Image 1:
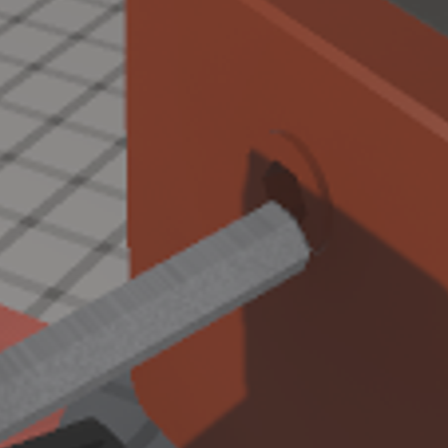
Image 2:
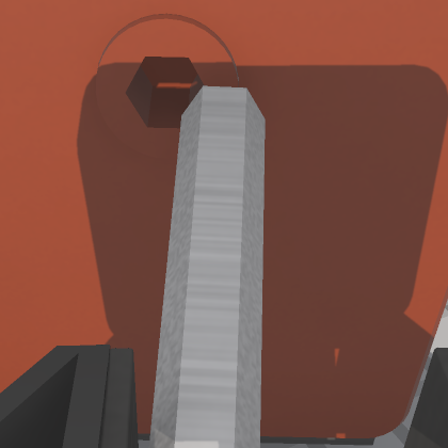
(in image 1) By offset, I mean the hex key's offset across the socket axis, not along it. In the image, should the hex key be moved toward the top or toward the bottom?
Top

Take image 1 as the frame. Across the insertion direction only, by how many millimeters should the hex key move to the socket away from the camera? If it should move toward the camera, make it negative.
+4.3 mm

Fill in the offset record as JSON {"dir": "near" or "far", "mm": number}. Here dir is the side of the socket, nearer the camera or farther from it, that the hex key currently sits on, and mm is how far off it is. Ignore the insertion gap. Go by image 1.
{"dir": "near", "mm": 4.3}

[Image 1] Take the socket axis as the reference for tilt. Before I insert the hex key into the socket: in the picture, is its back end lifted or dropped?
Dropped

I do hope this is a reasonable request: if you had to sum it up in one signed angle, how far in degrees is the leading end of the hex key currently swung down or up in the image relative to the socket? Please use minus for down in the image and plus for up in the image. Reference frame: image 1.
+9°

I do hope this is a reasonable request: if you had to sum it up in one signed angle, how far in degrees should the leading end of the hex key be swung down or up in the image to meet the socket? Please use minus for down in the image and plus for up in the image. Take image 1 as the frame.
-9°

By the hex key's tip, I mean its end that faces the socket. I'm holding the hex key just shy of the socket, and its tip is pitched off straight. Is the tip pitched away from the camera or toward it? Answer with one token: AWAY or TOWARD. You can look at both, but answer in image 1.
TOWARD
